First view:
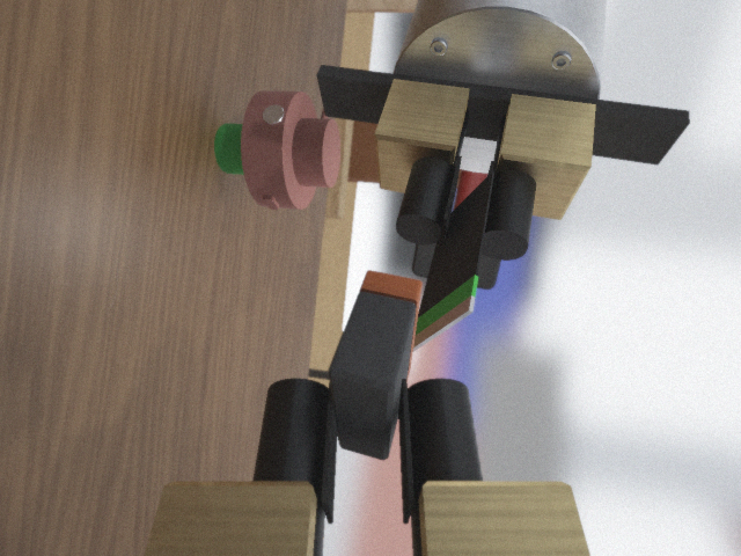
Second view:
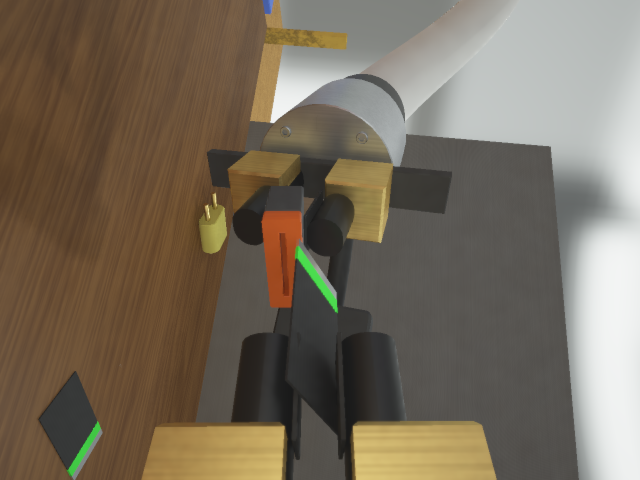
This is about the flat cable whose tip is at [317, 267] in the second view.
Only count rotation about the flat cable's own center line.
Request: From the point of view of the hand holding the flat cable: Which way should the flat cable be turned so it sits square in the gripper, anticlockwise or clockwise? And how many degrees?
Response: clockwise, 29 degrees
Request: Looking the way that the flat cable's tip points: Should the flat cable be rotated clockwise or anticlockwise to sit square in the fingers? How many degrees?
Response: clockwise, 29 degrees
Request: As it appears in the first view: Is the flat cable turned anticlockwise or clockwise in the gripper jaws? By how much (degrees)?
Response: clockwise, 29 degrees
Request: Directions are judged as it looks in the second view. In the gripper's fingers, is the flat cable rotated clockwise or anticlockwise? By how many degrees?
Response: anticlockwise, 29 degrees
